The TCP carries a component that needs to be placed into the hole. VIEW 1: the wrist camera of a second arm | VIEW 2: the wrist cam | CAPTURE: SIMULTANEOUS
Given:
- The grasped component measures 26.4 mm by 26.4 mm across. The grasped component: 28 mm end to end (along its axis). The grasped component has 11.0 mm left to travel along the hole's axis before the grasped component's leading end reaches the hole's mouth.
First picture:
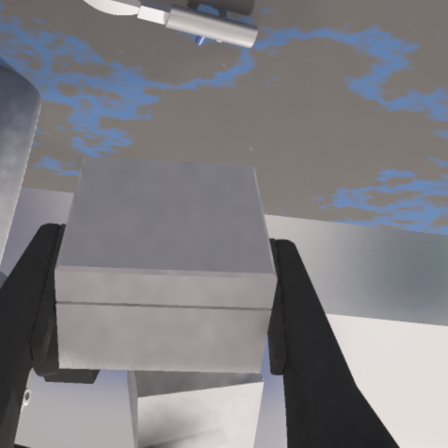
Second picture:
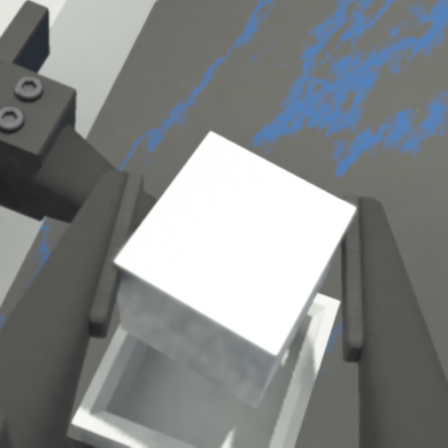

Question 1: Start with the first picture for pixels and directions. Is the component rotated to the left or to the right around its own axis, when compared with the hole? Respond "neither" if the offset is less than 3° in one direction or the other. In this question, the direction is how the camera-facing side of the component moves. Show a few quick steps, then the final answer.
Across its leading end, its midline runs from (131, 346) to (248, 333)
Matched to the hole, that would run from (131, 339) to (250, 341)
So it's rolled about 9° to the right
Answer: Right
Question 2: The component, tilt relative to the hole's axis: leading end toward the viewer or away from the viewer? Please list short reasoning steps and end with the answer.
Leading end at (191, 340)
20 mm back along its center line: (187, 398)
If it were straight, that would be at (185, 400)
The difference has a component of 1.9 px away from the viewer
At about 3.47 px/mm, that's 1.9 / 3.47 = 0.5 mm
Its back end leans asin(0.5 / 20) = 1° that way, so its leading end points toward the viewer
Answer: Toward
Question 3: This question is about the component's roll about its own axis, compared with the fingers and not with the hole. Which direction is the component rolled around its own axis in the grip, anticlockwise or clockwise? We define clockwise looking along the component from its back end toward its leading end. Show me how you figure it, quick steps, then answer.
Across its leading end, its midline runs from (131, 346) to (248, 333)
Square in the fingers, that would run from (134, 328) to (249, 353)
So it's rolled about 24° clockwise
Answer: Clockwise
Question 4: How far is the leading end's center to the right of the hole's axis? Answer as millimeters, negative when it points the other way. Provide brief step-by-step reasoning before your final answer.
Leading end at (191, 340), hole at (163, 300)
Gap along the axis ≈ 11.0 mm
Pushed straight in, it lands at (194, 303)
Its miss has a component of 31.8 px to the right
Scale that way ≈ 4.68 px/mm
Offset = 31.8 / 4.68 = 6.8 mm
Answer: 6.8
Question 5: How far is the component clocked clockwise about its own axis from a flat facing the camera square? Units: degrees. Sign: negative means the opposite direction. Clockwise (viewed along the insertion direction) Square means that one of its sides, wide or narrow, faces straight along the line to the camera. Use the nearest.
13
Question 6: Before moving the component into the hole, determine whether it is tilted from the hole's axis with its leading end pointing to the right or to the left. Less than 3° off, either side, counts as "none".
none
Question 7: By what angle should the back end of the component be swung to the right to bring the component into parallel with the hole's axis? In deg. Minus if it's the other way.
-1
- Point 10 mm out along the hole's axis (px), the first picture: (160, 334)
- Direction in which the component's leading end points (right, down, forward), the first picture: [0.06, -0.84, -0.53]
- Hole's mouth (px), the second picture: (214, 358)
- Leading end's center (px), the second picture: (227, 303)
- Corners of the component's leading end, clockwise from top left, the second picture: (202, 211), (325, 278), (255, 408), (121, 329)
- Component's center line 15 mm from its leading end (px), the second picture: (233, 268)
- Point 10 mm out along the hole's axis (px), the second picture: (215, 341)
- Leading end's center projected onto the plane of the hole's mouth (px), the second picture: (225, 323)
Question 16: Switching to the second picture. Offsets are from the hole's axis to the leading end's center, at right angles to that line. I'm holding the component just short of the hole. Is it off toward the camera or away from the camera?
It's off away from the camera.
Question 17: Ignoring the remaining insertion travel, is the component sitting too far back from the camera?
Yes.
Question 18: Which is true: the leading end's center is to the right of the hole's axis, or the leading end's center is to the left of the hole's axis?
Right
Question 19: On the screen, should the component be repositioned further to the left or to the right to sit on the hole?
It should be repositioned further to the left.
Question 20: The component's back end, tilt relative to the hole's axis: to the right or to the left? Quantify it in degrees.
Right, 2°
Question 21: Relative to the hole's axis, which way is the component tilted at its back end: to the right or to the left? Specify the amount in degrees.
Right, 2°
